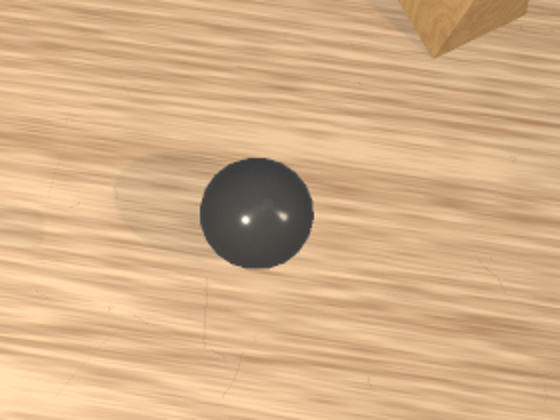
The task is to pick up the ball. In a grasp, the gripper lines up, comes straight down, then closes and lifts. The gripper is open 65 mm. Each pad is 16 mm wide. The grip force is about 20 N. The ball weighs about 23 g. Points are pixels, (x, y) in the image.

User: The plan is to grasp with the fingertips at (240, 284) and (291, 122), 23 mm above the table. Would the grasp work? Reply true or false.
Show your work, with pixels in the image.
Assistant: Way in: clear.
The fingers overlap it by 19 mm from their tips.
Width at the pads: 40 mm
Once gripped, the pads press on it about 10° from head-on.
Weight: about 23 g
Center of mass: (255, 213), 2 mm horizontally from the middle of where it's gripped
The pads can hold that.
Answer: true
